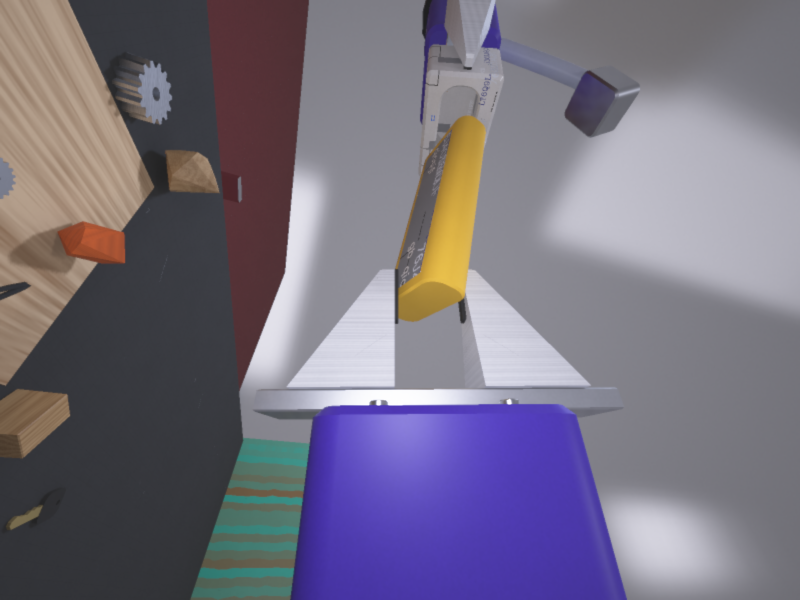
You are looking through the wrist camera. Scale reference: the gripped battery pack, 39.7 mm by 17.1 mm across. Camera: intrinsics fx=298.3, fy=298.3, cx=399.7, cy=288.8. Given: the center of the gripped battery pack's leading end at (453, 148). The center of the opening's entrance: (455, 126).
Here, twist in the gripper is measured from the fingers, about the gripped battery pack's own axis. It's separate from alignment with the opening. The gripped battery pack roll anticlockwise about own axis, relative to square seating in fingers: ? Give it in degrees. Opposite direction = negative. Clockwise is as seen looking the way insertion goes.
-29
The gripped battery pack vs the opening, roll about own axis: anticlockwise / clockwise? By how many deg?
28° clockwise
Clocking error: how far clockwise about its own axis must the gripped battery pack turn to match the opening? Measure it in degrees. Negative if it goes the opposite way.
-28
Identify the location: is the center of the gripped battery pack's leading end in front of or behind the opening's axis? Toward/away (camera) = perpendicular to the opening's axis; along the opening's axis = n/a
in front
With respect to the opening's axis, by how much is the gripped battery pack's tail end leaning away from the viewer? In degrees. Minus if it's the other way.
-1
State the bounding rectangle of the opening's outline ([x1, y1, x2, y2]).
[435, 88, 478, 158]
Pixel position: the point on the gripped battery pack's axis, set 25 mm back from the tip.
(446, 179)
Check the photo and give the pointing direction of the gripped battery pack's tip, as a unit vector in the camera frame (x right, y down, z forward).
[0.22, -0.85, 0.49]
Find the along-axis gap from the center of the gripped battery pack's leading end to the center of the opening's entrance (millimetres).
29.8
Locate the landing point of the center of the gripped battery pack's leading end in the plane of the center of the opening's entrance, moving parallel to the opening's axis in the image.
(453, 116)
